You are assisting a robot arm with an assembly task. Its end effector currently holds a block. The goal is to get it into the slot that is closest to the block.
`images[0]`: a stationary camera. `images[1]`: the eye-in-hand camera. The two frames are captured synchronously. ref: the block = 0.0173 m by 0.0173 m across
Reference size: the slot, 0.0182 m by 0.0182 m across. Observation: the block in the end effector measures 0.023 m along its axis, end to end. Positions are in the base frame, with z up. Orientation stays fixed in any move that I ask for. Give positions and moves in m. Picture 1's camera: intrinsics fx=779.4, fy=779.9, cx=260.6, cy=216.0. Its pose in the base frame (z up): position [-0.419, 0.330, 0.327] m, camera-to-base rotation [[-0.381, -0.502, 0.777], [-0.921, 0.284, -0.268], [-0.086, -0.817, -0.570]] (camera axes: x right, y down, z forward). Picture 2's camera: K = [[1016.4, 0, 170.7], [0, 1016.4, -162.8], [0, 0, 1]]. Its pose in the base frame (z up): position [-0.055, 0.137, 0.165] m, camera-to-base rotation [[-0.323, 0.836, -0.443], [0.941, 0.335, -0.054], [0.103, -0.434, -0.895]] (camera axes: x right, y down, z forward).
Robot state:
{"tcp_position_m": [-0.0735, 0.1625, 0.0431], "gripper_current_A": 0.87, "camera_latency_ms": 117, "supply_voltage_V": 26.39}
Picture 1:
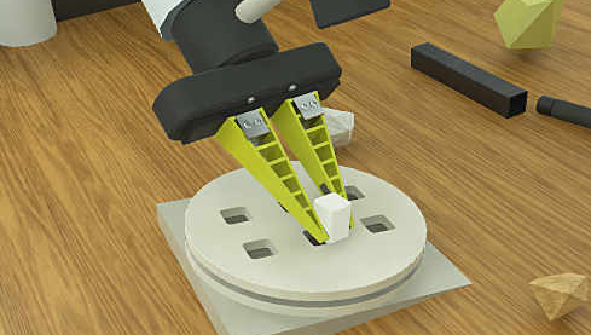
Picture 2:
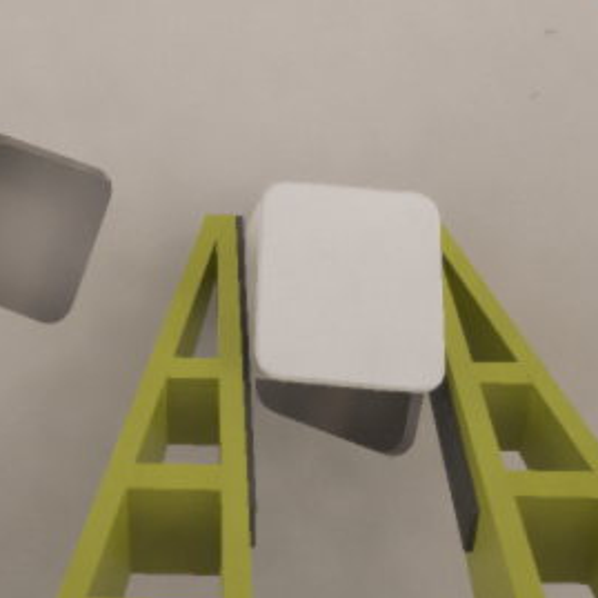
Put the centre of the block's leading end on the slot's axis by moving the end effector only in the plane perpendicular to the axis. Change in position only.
[0.0034, 0.0047, 0.0006]
